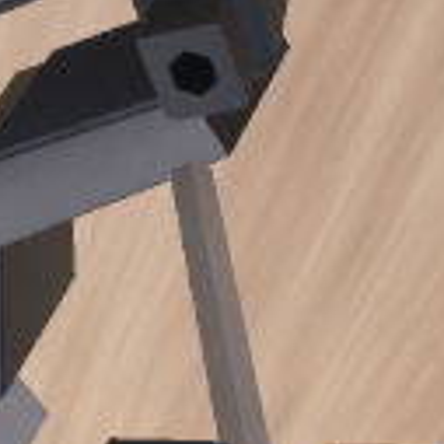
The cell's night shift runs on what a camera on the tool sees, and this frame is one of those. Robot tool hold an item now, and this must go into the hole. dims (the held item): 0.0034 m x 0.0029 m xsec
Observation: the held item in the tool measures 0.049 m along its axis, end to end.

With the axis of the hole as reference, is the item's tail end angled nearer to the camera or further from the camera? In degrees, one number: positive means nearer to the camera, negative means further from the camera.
+5

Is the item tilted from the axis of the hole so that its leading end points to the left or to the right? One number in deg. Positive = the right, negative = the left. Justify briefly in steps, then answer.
Leading end at (191, 179)
20 mm back along its center line: (226, 357)
If it were straight, that would be at (149, 363)
The difference has a component of 73.3 px to the right
At about 16.32 px/mm, that's 73.3 / 16.32 = 4.5 mm
Its tail end leans asin(4.5 / 20) = 13° that way, so its leading end points to the left
=> -13

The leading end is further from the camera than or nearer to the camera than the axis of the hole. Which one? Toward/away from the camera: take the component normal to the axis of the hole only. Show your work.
Leading end at (191, 179), hole at (193, 73)
Gap along the axis ≈ 8.7 mm
Pushed straight in, it lands at (207, 110)
Its miss has a component of 31.0 px further from the camera
Scale that way ≈ 12.0 px/mm
Offset = 31.0 / 12.0 = 2.6 mm
=> further

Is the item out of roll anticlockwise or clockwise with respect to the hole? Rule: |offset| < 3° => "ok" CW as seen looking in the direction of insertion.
clockwise

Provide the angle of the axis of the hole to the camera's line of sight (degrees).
32

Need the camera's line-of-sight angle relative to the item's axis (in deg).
33
